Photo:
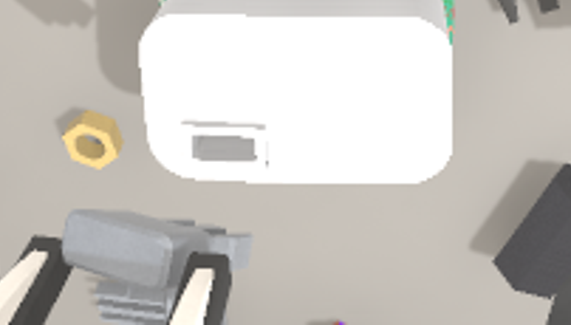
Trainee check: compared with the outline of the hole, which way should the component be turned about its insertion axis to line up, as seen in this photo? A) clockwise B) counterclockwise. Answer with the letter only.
B
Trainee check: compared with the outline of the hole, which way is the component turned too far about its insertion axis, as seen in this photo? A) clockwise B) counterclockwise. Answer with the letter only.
A
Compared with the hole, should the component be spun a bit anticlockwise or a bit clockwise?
anticlockwise
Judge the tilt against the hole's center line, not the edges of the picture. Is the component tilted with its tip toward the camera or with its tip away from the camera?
It's tilted 27° with its tip away from the camera.
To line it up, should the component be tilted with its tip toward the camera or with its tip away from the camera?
Tilt it 27° with its tip toward the camera.
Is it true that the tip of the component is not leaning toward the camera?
Yes
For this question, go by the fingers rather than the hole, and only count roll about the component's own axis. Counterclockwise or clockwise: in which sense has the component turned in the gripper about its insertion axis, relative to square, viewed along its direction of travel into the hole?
Clockwise
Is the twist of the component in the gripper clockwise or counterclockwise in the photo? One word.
clockwise
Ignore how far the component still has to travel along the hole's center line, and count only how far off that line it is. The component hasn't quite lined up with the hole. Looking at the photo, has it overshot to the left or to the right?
It has overshot to the right.
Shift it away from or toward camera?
Away
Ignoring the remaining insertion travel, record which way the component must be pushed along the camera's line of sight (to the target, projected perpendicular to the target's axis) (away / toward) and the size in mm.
Away, 8.0 mm
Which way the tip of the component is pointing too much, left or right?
It points too much to the right.
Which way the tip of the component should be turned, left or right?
It should be turned to the left.
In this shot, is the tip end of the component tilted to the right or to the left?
It's tilted to the right.
